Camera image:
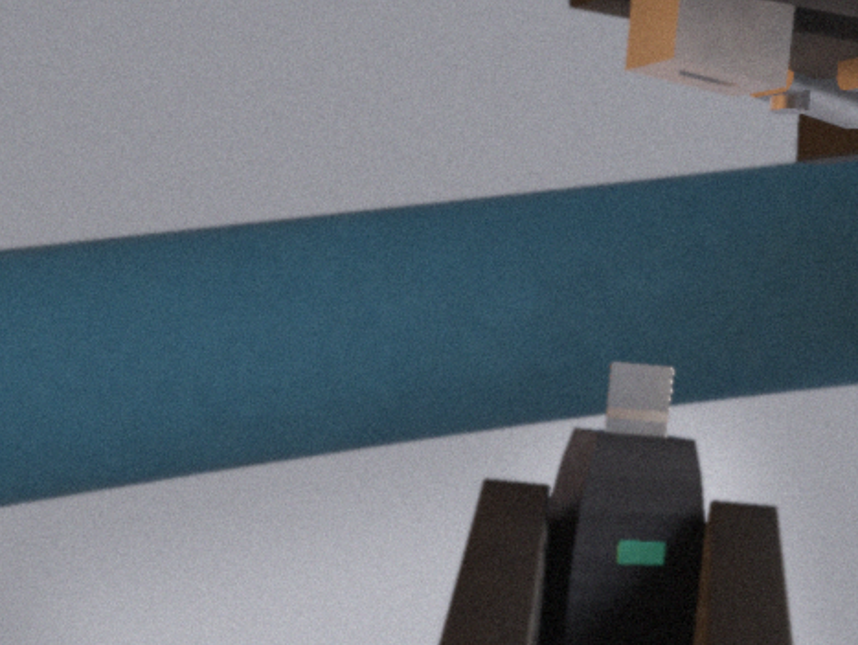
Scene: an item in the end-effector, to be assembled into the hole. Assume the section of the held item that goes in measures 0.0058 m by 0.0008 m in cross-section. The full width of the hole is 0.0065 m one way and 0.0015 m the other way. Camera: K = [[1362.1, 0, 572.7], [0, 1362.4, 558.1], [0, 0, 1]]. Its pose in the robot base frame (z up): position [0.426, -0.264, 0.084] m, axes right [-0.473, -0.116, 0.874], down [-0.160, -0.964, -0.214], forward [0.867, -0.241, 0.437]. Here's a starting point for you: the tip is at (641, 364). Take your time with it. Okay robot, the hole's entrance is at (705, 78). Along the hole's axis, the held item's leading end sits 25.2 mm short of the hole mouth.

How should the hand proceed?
Twist the item 10.9 deg clockwise, as seen from its rear end. Move the item 3.1 mm to the right and 6.4 mm away from the viewer. Then push it straight in.

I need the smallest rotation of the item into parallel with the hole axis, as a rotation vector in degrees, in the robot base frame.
[0, 0, 0]

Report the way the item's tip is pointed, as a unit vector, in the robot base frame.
[0.00, 0.97, 0.23]

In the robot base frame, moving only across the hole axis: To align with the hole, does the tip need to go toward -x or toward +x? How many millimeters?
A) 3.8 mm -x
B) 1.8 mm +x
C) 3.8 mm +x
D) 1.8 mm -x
C

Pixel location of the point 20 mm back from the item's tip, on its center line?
(618, 594)

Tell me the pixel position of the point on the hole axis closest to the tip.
(675, 368)

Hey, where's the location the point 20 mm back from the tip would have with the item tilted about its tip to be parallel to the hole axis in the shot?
(618, 594)

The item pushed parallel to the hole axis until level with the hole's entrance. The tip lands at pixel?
(671, 58)
